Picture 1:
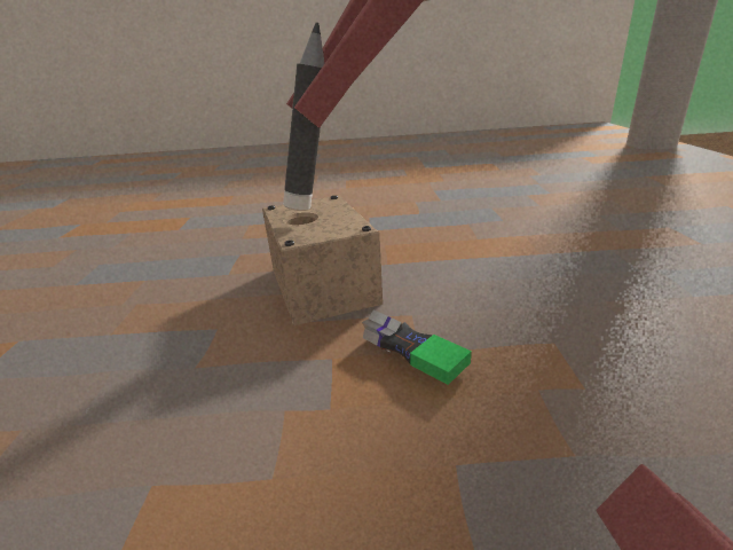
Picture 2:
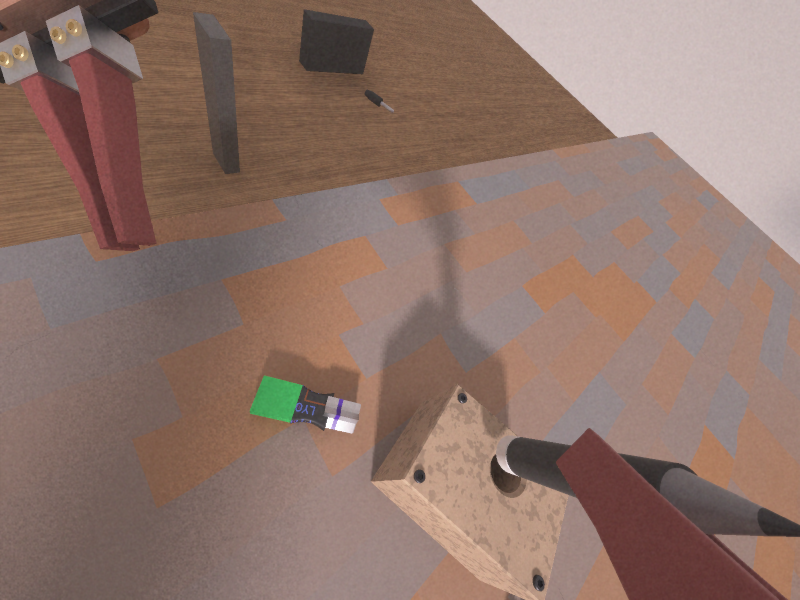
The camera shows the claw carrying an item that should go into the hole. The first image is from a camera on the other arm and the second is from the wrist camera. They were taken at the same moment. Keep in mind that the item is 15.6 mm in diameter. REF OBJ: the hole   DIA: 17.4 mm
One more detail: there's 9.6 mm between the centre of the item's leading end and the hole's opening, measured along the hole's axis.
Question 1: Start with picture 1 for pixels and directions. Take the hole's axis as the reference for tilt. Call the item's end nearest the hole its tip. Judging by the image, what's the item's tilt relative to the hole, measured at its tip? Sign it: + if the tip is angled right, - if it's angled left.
-14.0°

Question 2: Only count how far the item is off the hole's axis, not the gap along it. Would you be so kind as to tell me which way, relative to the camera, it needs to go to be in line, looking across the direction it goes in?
Away from the camera
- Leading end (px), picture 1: (296, 207)
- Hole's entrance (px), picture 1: (300, 218)
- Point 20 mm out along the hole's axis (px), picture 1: (296, 185)
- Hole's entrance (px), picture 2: (508, 471)
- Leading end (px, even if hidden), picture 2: (510, 453)
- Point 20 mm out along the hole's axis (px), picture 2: (538, 469)
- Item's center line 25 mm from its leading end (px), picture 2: (547, 463)
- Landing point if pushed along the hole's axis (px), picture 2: (497, 455)
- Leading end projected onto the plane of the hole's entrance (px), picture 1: (298, 223)
